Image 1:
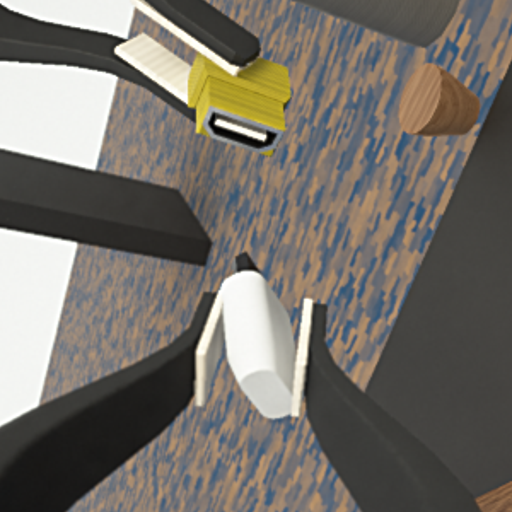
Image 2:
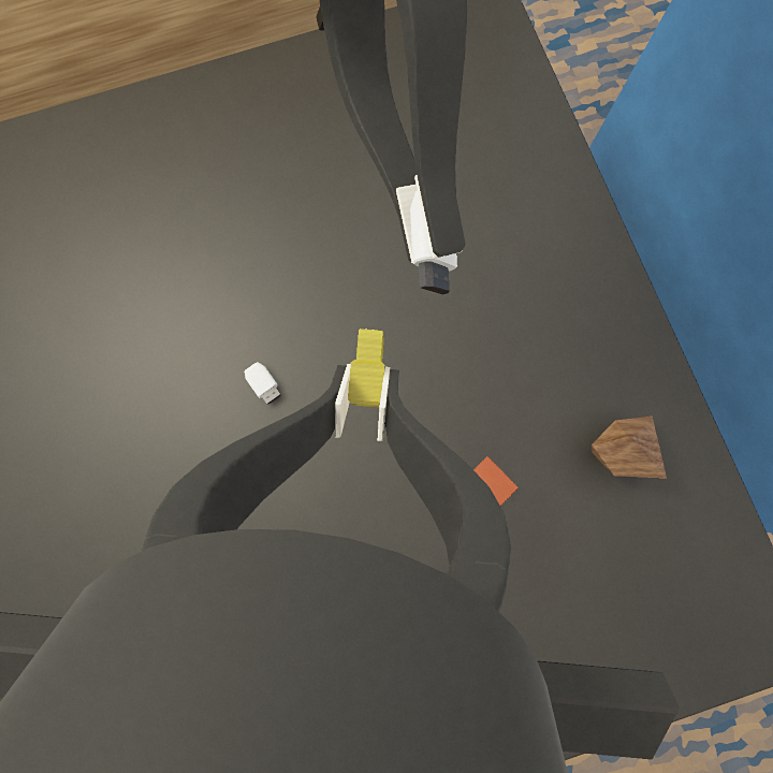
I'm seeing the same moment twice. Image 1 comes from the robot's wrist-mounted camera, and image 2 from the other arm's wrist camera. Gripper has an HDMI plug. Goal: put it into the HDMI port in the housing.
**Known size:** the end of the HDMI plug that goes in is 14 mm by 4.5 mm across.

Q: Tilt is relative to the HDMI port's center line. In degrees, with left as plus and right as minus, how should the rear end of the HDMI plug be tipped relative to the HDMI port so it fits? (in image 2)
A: -7.1°
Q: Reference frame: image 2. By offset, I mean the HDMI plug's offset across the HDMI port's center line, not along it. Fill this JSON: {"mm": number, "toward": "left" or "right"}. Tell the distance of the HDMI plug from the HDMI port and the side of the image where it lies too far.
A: {"mm": 21.1, "toward": "right"}
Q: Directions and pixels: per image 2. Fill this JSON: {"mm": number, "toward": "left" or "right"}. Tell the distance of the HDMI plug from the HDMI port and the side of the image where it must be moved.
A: {"mm": 21.1, "toward": "left"}
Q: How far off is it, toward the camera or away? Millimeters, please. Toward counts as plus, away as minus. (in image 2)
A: -10.4 mm
